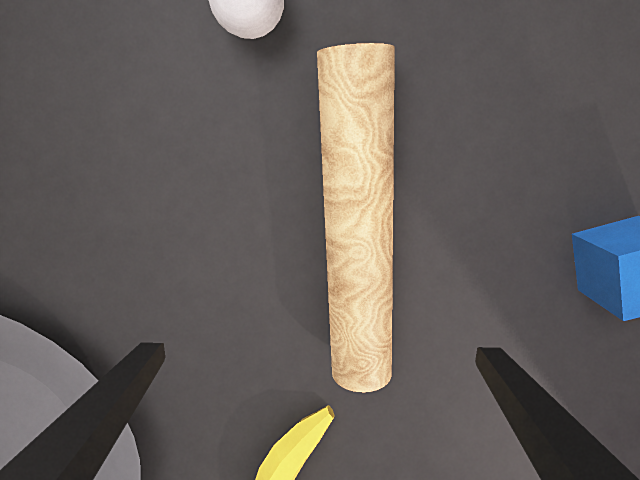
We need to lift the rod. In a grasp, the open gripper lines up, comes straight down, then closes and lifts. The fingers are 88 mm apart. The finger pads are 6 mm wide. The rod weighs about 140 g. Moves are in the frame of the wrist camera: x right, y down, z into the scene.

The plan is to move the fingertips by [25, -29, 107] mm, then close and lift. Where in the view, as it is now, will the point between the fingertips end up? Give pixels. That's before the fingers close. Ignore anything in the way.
[364, 244]

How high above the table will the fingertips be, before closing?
35 mm

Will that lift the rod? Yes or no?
No

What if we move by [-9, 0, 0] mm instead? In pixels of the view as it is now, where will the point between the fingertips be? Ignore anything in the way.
[286, 353]

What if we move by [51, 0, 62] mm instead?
[434, 311]

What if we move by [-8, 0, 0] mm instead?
[293, 352]

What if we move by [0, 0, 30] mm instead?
[320, 327]

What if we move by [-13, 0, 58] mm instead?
[290, 313]

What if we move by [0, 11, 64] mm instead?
[320, 334]

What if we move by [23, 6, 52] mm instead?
[374, 330]

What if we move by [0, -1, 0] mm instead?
[321, 348]
